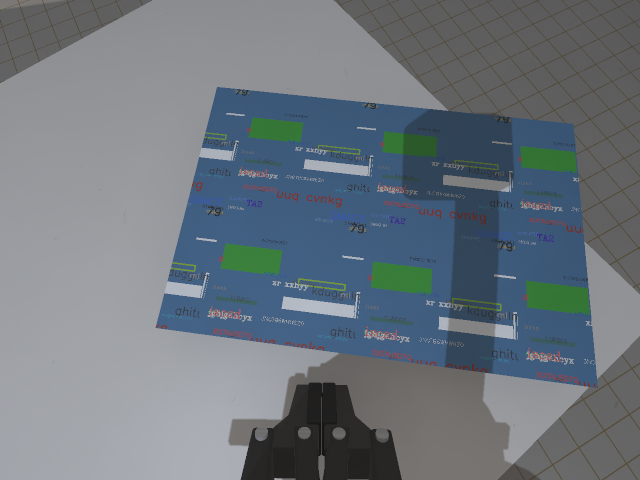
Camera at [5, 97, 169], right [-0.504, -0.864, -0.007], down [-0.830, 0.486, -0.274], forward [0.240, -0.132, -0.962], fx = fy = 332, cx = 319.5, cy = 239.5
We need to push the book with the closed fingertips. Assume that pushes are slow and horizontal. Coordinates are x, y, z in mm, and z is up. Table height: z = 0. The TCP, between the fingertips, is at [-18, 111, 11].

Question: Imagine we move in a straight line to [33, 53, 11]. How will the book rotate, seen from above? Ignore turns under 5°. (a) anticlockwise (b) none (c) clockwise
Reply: b
